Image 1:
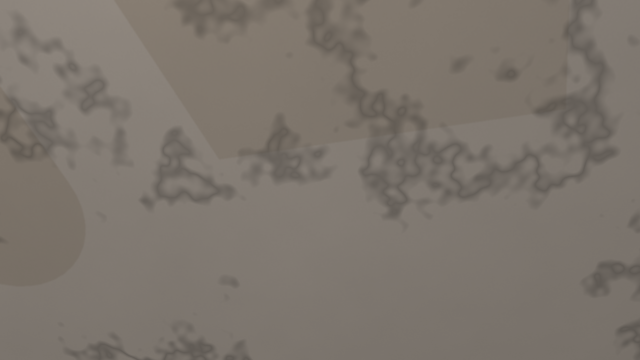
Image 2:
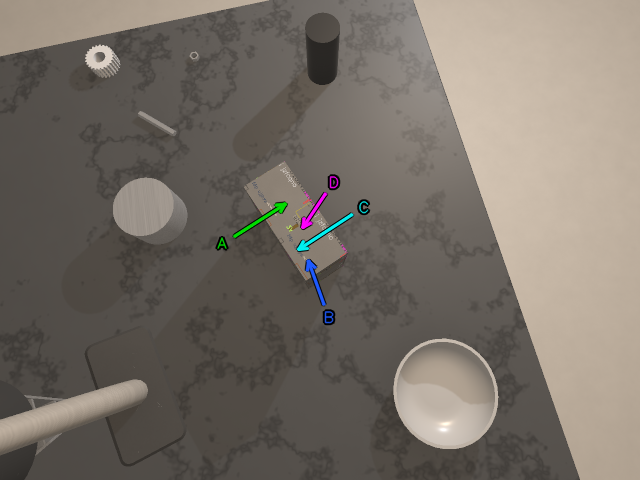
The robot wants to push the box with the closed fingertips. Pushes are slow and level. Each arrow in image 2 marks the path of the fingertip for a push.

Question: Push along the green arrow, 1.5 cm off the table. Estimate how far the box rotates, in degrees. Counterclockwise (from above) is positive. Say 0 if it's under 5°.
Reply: -36
